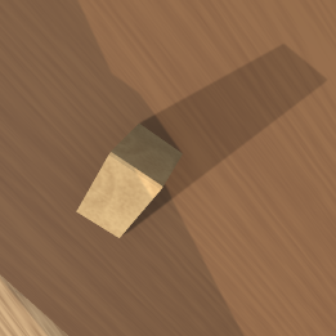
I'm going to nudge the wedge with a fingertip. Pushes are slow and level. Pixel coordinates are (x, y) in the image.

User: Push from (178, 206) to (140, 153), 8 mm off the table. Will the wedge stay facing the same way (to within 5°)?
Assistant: No

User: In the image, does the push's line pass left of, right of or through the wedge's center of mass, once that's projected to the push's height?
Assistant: Right of it

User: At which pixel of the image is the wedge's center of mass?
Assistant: (130, 180)

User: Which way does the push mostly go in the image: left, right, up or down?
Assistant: up
